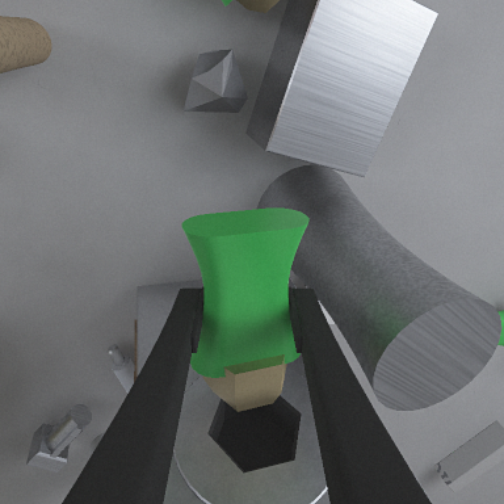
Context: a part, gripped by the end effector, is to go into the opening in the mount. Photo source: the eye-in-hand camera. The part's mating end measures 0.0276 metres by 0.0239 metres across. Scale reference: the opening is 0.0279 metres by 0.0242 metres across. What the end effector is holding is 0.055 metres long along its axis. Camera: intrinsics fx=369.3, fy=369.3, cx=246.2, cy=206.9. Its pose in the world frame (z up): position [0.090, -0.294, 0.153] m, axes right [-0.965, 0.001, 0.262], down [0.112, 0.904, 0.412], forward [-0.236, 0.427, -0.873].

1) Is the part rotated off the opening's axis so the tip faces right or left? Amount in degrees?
Right, 4 degrees
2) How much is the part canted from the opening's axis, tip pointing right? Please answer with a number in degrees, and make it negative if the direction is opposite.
+4
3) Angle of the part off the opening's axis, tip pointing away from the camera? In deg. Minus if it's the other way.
-6
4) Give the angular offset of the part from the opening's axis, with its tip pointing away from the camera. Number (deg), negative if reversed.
-6
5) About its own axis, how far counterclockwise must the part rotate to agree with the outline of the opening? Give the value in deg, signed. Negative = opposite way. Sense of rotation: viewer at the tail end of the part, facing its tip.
-1
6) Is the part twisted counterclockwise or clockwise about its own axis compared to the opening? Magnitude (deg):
Counterclockwise, 1 degree
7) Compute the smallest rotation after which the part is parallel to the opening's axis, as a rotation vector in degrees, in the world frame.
[-7, 0, -2]
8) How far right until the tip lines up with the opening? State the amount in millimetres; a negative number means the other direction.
+4.2
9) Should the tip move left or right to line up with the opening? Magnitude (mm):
Right, 4.2 mm
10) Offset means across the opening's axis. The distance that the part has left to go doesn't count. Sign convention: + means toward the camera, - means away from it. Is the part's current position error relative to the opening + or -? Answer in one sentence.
The error is -.
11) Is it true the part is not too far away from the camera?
No
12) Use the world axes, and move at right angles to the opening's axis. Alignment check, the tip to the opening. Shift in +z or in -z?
+z
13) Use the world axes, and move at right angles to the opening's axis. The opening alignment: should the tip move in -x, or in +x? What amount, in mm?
-x, 1.5 mm
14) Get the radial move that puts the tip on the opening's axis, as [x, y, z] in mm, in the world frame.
[-1.5, 0.1, 7.7]
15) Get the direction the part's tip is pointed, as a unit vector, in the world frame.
[0.03, 0.99, 0.12]
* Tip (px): (246, 384)
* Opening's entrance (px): (256, 423)
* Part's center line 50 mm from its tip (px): (246, 238)
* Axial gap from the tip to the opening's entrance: 8.3 mm
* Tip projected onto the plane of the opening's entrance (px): (245, 402)
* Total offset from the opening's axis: 7.9 mm
